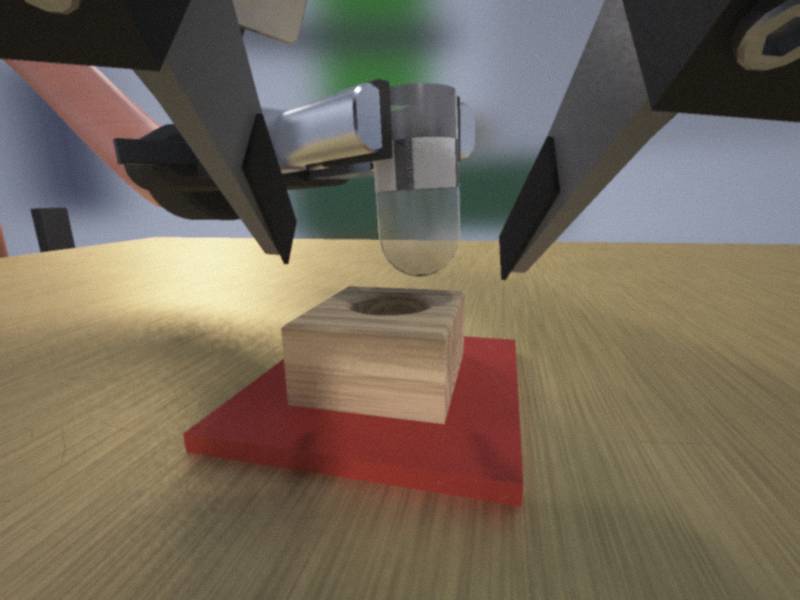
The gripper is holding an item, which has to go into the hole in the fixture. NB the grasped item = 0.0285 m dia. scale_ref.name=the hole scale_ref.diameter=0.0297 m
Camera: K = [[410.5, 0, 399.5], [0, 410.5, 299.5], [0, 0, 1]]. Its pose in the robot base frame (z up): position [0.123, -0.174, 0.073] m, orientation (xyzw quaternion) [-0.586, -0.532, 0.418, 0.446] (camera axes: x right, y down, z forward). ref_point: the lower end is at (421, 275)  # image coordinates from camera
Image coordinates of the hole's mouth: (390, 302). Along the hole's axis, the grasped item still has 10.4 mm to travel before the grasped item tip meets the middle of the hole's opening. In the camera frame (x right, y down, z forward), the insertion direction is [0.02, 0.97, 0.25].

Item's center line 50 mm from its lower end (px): (414, 127)
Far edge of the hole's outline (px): (391, 293)
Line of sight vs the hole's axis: 75°
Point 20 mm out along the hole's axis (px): (389, 248)
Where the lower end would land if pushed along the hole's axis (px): (421, 303)
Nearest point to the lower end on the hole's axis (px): (389, 275)
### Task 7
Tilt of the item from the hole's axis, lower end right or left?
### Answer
Right
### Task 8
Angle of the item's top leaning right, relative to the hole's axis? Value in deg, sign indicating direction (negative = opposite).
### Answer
-2
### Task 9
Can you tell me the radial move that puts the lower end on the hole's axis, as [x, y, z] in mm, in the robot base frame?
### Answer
[-1.9, -11.3, 0.0]
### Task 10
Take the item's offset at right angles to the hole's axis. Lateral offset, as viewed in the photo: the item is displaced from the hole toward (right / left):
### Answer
Right
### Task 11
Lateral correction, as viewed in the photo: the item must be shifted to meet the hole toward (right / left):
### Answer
Left
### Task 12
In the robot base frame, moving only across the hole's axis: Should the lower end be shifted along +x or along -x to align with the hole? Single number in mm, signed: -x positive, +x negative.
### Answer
2
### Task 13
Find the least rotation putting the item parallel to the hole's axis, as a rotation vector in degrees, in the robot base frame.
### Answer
[-2, 1, 0]
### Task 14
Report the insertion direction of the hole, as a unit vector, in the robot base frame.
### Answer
[0.00, 0.00, -1.00]
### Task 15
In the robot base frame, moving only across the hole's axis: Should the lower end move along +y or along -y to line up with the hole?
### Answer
-y
